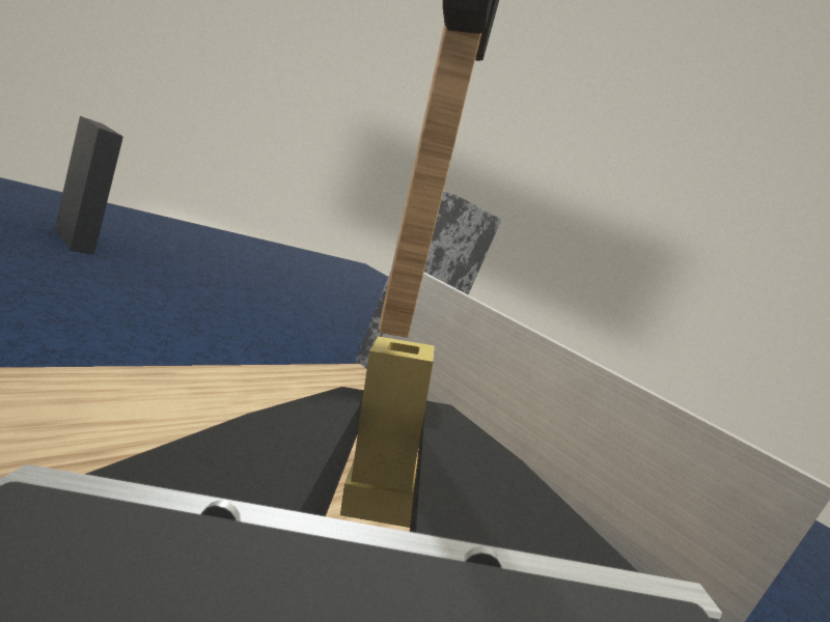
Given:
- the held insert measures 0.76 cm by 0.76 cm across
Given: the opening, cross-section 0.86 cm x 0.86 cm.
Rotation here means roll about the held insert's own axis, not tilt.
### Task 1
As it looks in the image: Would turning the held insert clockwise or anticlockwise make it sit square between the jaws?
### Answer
clockwise
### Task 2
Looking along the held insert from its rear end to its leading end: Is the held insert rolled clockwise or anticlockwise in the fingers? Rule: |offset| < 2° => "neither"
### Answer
anticlockwise
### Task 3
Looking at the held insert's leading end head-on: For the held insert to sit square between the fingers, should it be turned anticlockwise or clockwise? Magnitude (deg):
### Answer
anticlockwise, 13°
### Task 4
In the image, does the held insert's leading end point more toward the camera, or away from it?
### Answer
away
